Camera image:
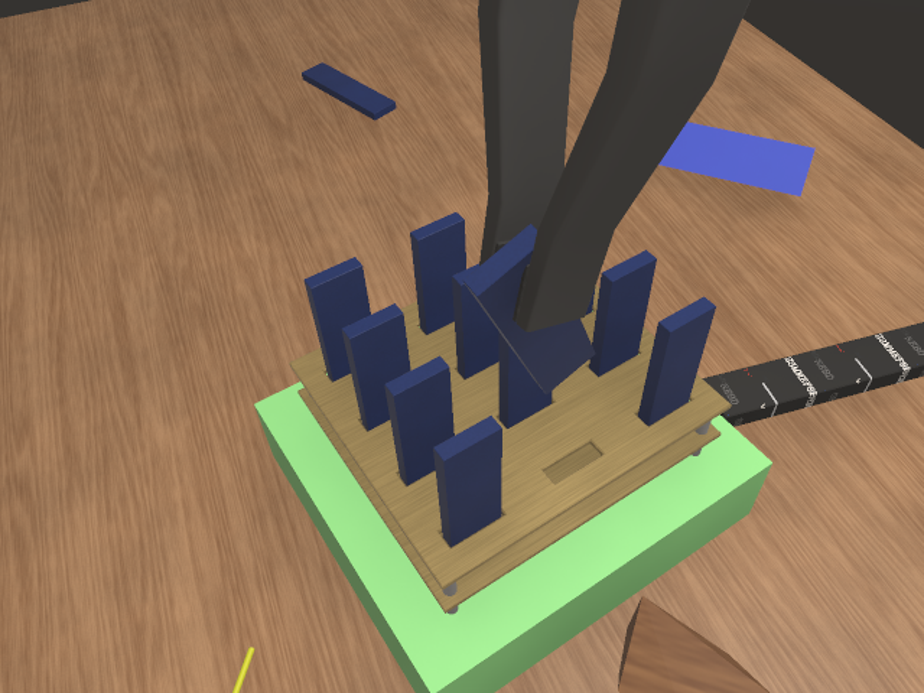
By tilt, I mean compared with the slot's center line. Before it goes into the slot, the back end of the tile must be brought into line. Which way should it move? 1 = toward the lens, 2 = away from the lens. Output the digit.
2
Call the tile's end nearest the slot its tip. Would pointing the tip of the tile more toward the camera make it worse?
No
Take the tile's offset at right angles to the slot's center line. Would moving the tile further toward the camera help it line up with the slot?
Yes
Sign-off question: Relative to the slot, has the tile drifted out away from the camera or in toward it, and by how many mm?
Out away from the camera, 6 mm
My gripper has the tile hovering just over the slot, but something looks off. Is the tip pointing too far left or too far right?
Too far right.
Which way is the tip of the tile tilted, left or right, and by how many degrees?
Right, 11 degrees
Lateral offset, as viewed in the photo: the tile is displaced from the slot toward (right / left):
Left
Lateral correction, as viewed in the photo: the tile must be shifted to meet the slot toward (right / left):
Right
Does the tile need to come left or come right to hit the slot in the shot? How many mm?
Right, 6 mm
